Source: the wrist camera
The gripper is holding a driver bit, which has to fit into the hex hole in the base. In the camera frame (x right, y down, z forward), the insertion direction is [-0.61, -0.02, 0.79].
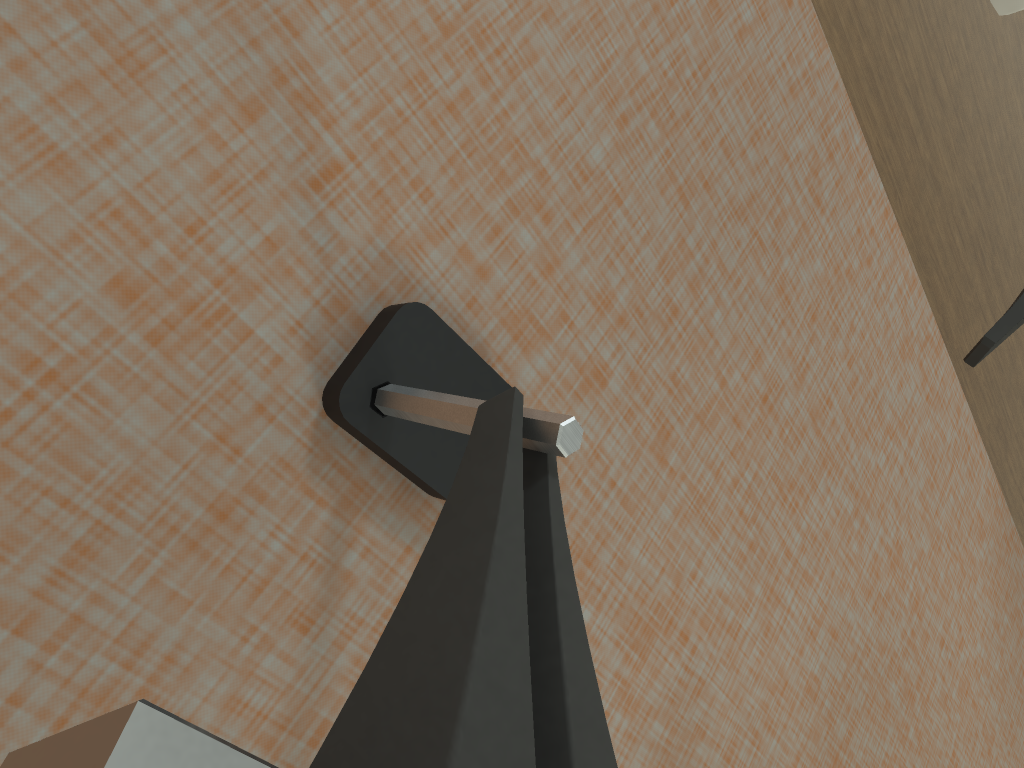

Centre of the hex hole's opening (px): [385, 399]
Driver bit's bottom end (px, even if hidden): [386, 398]
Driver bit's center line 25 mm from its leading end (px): [440, 410]
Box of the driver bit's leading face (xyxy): [375, 386, 397, 411]
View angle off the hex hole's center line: 27°
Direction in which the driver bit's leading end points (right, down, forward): [-0.68, -0.10, 0.72]
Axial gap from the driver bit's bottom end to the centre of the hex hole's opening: 0.6 mm
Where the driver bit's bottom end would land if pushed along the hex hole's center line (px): [385, 398]
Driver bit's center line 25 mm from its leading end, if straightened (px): [432, 403]
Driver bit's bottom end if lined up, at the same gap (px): [386, 399]

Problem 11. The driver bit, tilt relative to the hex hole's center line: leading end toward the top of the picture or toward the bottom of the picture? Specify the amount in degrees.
4° up

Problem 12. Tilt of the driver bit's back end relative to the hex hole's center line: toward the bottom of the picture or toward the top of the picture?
Down

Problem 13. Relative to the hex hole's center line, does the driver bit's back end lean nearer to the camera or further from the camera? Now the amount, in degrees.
6° further
